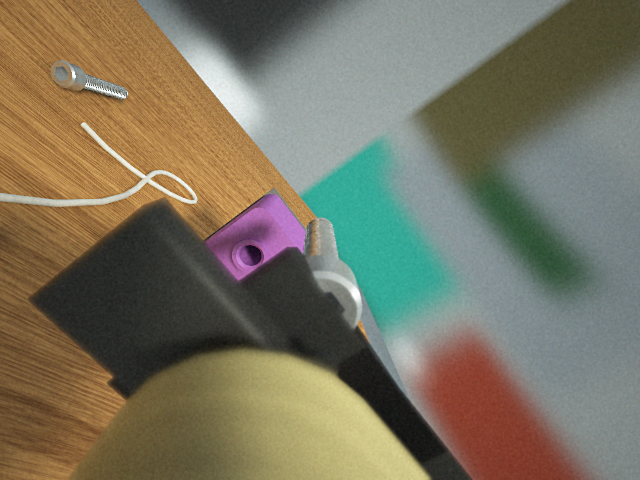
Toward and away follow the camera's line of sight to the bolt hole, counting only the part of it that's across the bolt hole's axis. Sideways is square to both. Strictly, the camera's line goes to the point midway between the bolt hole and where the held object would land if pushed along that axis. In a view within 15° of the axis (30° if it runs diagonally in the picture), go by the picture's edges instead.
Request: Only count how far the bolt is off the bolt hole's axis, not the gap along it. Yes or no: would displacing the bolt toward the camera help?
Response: No

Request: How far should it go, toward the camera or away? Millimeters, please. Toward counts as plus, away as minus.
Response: -50 mm

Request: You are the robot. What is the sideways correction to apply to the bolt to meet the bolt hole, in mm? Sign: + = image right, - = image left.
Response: -36 mm

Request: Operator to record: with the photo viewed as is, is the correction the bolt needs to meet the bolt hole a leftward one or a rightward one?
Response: Leftward

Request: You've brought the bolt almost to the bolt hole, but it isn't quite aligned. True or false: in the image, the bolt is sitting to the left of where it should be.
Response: False
